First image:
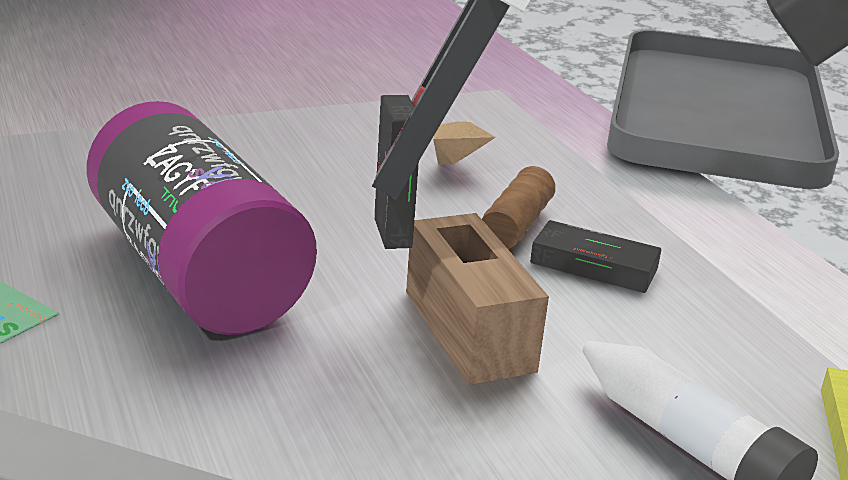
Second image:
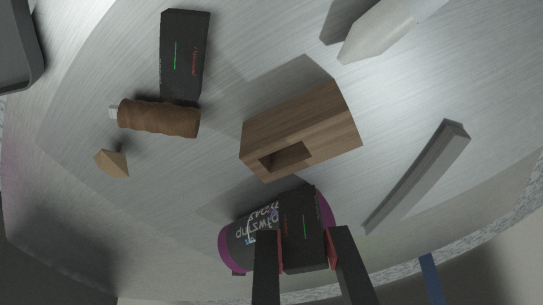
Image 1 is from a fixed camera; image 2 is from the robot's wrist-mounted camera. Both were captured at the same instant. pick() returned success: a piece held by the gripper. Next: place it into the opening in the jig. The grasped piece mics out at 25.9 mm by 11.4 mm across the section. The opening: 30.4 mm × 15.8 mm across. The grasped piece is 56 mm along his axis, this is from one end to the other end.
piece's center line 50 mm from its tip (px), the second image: [304, 260]
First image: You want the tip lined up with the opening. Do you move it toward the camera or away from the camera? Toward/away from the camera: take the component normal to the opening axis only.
away
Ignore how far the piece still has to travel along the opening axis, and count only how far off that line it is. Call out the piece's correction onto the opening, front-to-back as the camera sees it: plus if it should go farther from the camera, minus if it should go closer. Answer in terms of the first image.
+6.6 mm
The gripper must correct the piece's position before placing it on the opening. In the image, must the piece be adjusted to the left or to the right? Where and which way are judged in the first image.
To the right
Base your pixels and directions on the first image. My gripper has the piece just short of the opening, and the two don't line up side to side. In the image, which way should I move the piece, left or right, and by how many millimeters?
Right, 31.0 mm
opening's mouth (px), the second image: [285, 157]
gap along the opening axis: 5.1 mm
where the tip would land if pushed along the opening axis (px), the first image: [392, 244]
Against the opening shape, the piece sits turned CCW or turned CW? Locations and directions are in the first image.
CW
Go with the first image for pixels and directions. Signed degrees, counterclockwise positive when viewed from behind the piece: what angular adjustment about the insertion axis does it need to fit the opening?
+9
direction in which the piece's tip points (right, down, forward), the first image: [-0.06, 0.87, 0.48]
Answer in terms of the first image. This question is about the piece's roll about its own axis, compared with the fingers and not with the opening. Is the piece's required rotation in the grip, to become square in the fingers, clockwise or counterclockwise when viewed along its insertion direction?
Clockwise
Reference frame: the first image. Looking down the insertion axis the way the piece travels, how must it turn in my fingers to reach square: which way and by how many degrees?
Clockwise, 20 degrees
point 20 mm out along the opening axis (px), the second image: [287, 183]
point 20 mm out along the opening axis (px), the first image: [471, 200]
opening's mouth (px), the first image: [466, 243]
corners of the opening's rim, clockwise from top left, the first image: [436, 228], [469, 224], [498, 258], [463, 263]
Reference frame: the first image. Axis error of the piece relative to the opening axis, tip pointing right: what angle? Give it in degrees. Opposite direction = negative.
0
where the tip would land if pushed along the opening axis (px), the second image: [297, 186]
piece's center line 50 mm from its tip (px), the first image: [399, 121]
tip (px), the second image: [298, 192]
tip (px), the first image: [392, 233]
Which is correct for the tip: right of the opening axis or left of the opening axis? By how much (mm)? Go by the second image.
right, 6.2 mm
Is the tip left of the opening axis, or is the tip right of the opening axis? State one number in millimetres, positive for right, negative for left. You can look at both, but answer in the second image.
6.2
